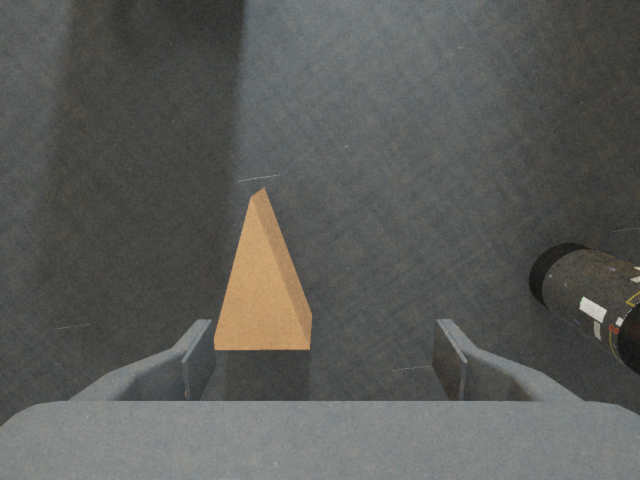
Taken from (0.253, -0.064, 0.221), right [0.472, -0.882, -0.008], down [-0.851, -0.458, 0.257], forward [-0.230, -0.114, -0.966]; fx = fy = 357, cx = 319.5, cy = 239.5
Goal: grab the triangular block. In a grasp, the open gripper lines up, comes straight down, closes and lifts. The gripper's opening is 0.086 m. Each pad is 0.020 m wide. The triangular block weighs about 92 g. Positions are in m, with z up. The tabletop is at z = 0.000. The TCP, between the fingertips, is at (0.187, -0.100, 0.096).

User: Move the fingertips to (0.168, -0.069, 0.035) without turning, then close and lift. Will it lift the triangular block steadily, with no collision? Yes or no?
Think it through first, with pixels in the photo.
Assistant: Open fingertips: (182, 288) and (335, 288)
Their height above the table: 0.035 m
Way in: clear.
The fingers overlap it by 0.008 m from their tips.
Width at the pads: 0.040 m
Once gripped, the pads press on it about 20° from head-on.
Weight: about 92 g
Center of mass: (263, 287), 0.005 m horizontally from the middle of where it's gripped
The pads can hold that.
Answer: Yes

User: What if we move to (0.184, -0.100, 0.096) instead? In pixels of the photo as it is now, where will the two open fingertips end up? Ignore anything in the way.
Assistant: (210, 349) and (430, 349)

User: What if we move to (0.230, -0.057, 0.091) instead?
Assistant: (157, 193) and (394, 192)

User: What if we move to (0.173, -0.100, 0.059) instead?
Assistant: (224, 326) and (396, 325)

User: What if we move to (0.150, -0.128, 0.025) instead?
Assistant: (265, 347) and (405, 347)

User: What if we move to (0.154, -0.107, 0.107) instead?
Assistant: (187, 434) and (410, 434)

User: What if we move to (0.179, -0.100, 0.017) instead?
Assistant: (246, 284) and (387, 284)

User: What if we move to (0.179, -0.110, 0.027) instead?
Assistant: (258, 297) and (405, 297)

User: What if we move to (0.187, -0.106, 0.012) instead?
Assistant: (262, 274) and (401, 274)
